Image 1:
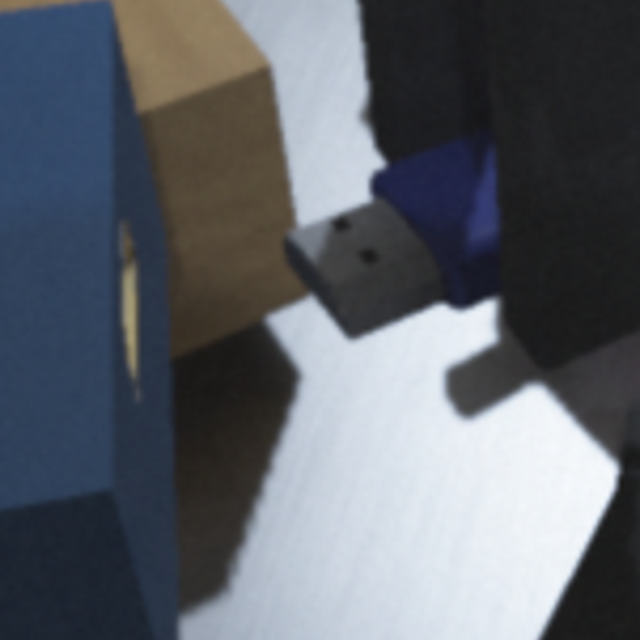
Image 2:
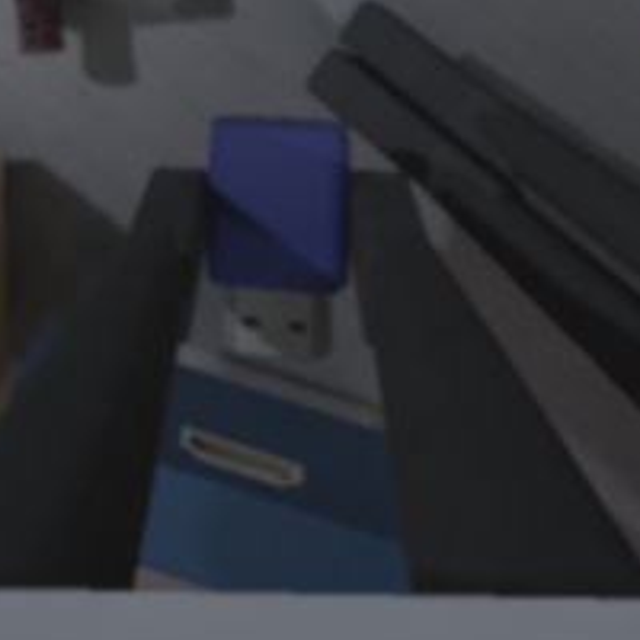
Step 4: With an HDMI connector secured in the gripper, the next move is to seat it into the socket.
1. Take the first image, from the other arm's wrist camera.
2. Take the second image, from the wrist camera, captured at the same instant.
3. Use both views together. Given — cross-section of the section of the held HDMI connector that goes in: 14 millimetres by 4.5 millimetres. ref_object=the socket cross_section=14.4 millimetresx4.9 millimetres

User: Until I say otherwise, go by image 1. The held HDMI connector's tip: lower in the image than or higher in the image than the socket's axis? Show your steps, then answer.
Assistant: Tip at (311, 281), socket at (129, 298)
Gap along the axis ≈ 14.3 mm
Pushed straight in, it lands at (133, 311)
Its miss has a component of 13.5 px down in the image
Scale that way ≈ 12.37 px/mm
Offset = 13.5 / 12.37 = 1.1 mm
=> Lower
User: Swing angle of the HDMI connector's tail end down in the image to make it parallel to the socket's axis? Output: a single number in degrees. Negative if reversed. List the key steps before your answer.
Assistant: Tip at (311, 281)
10 mm back along its center line: (421, 237)
If it were straight, that would be at (431, 260)
The difference has a component of 24.6 px up in the image
At about 11.78 px/mm, that's 24.6 / 11.78 = 2.1 mm
Its tail end leans asin(2.1 / 10) = 12° that way, so its tip points down in the image
=> 12
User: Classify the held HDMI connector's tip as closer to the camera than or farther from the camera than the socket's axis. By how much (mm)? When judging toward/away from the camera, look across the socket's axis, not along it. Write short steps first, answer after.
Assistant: Image 1: tip at (311, 281), socket at (129, 298)
Image 2: tip at (276, 350), socket at (241, 459)
Let g be the gap along the axis, d the offset away from image 1's camera, and s the offset downward in image 1
s ≈ 1.1 mm
In image 1 it looks 14.4 mm out along the axis: 0.99 g + 0.11 d = 14.4
In image 2 it looks -0.4 mm across the axis (right is positive): -0.8 d + 0.6 s = -0.4
Solving: g = 14.4 mm, d = 1.3 mm
=> Farther, 1.3 mm
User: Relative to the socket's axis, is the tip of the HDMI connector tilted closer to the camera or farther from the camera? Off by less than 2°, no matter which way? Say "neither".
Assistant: Closer
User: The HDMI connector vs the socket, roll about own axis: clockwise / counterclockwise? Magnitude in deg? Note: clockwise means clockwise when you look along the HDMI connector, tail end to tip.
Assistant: Clockwise, 12°
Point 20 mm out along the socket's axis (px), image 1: (378, 256)
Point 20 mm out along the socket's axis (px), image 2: (292, 315)
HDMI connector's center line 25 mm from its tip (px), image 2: (279, 160)
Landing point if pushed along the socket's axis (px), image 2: (241, 453)
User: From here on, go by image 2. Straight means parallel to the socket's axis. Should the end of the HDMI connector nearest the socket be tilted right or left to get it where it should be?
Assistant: left
